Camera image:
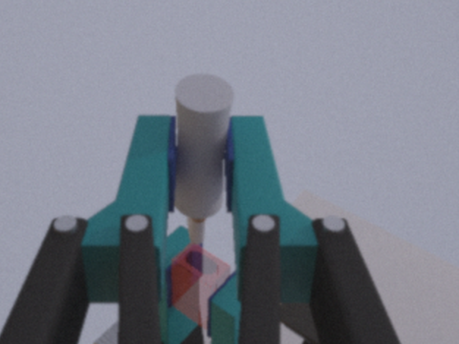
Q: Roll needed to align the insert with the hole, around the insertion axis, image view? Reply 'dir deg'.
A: ccw 40.6
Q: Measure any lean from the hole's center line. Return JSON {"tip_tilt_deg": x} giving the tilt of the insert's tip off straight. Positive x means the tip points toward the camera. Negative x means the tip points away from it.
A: {"tip_tilt_deg": -4.1}
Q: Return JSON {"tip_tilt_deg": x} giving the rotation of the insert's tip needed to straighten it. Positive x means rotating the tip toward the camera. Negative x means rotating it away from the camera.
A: {"tip_tilt_deg": 4.1}
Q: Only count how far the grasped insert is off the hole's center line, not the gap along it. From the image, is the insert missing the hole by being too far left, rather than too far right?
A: Yes
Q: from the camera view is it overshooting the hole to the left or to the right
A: to the left
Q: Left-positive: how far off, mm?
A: 1.8 mm
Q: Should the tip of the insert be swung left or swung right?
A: It should be swung right.
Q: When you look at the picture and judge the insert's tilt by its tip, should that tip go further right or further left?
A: The tip should go further right.
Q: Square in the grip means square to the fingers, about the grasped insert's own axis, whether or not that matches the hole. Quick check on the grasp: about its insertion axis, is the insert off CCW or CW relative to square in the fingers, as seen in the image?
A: CCW
